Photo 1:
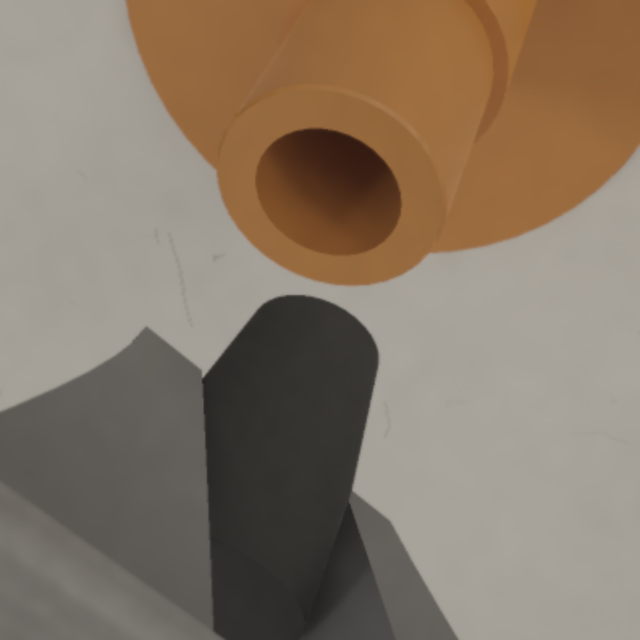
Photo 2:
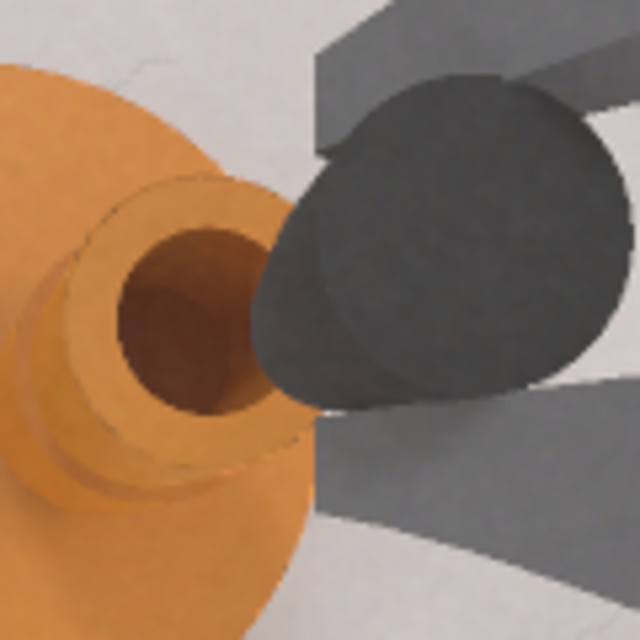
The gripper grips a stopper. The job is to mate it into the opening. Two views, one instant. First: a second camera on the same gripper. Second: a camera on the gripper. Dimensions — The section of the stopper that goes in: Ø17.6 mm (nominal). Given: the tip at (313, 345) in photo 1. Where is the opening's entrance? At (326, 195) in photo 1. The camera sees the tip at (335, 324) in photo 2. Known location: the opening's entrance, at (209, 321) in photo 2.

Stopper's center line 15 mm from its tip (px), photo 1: (261, 457)
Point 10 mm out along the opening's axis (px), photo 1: (301, 246)
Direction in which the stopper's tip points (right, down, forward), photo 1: [0.36, -0.71, 0.60]
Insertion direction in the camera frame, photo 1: [0.33, -0.70, 0.63]
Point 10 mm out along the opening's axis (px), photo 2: (234, 303)
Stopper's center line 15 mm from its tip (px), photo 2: (395, 286)
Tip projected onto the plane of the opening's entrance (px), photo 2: (253, 368)
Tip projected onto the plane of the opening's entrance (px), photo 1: (376, 200)
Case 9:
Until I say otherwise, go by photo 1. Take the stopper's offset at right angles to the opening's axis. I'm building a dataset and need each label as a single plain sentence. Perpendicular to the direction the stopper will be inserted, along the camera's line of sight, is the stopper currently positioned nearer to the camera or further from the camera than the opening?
It is positioned nearer to the camera.
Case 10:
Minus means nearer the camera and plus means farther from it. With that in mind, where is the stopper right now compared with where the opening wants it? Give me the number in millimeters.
-2.3 mm
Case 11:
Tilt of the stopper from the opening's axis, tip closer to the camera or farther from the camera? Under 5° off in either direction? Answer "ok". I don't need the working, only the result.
ok
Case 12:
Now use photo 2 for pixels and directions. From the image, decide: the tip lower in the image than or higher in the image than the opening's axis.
Lower
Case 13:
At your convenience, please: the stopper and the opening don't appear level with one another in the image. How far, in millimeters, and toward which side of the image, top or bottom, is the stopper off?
Toward the bottom, 4.4 mm
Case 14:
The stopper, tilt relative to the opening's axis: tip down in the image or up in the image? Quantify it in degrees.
0°
